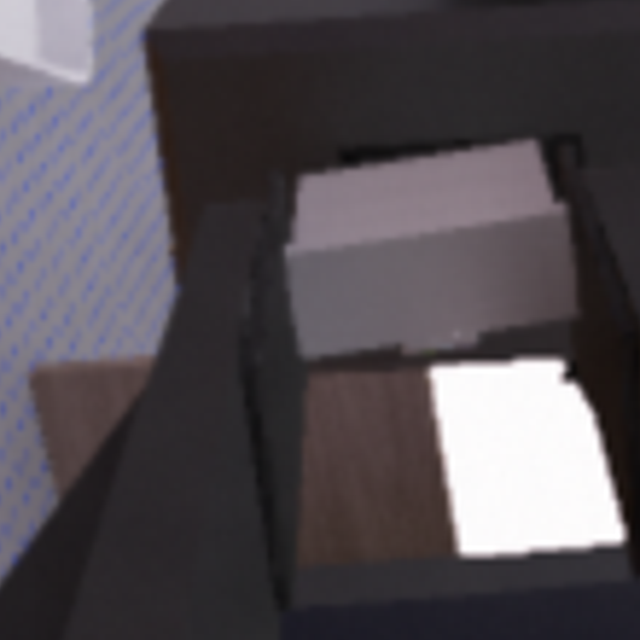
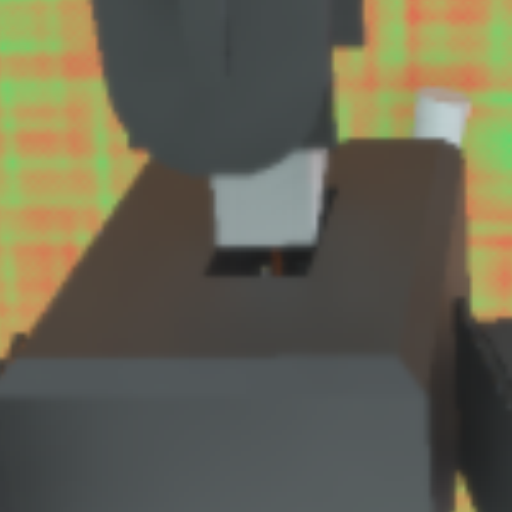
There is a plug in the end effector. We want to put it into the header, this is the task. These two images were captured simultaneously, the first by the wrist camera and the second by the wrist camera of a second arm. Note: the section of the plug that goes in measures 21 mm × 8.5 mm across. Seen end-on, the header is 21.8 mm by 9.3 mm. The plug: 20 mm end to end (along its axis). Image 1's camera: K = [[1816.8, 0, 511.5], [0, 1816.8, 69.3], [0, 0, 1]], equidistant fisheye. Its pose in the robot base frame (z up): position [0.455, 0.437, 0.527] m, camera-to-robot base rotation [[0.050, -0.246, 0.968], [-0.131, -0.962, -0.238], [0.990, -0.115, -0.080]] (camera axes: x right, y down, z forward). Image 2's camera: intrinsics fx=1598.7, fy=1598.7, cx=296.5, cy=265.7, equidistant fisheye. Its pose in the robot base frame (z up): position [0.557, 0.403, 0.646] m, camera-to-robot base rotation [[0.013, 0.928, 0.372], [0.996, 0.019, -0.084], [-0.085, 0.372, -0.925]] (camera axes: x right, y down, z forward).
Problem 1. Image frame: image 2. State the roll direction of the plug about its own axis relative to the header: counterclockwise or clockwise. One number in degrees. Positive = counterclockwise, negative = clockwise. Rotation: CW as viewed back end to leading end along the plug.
4
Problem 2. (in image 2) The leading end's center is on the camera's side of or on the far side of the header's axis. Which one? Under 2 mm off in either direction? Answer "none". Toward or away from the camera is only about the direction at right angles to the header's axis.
Far side
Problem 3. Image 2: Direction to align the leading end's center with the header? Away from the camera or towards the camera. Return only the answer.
Towards
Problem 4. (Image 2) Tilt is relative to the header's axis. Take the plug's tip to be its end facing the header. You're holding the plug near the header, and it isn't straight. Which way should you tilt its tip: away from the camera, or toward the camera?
toward
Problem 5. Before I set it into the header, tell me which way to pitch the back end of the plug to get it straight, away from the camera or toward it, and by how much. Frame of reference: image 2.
Away from the camera by 6°
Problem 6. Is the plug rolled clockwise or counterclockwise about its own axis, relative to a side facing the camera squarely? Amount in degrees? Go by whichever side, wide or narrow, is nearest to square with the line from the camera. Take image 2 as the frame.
6° clockwise
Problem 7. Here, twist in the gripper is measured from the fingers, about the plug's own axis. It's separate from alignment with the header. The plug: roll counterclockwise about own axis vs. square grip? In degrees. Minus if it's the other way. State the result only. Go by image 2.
4
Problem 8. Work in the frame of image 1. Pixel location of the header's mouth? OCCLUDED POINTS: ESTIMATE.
(463, 189)
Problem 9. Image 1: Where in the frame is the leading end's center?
(424, 202)
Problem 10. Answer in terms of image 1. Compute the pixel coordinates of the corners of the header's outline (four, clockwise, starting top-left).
(338, 147), (582, 133), (588, 230), (348, 243)
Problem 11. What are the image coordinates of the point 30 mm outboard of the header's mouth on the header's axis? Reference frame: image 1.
(445, 337)
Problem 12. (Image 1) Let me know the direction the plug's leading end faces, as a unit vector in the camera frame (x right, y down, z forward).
[-0.08, -0.27, 0.96]
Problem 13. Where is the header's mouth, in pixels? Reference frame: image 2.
(274, 229)
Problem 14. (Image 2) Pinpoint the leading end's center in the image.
(276, 195)
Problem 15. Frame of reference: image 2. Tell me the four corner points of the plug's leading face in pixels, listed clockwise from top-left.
(242, 149), (327, 147), (314, 246), (219, 248)
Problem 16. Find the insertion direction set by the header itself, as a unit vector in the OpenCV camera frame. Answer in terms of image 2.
[0.08, 0.92, 0.38]
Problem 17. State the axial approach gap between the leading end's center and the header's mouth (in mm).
2.1
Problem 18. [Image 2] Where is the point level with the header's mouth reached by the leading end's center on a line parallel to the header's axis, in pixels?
(278, 216)
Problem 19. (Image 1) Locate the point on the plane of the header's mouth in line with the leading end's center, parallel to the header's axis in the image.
(426, 193)
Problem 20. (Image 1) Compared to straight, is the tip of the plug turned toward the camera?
No
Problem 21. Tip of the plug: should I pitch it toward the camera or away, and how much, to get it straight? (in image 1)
Toward, 3°
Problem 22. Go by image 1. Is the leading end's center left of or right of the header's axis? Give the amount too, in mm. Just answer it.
3.3 mm left
